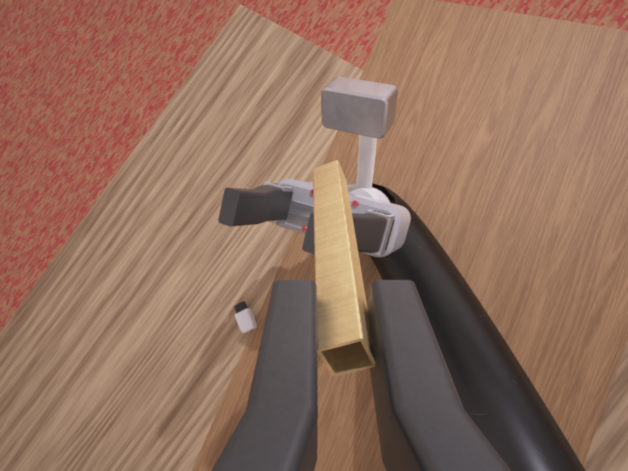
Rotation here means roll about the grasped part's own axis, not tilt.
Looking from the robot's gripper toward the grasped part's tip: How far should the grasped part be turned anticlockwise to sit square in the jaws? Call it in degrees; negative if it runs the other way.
-22

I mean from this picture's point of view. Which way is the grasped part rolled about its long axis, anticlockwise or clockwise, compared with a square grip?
anticlockwise

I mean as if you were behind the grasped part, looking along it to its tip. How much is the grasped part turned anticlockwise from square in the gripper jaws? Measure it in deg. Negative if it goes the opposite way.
22

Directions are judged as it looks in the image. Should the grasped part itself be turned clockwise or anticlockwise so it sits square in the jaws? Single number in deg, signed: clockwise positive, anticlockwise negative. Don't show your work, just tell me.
22
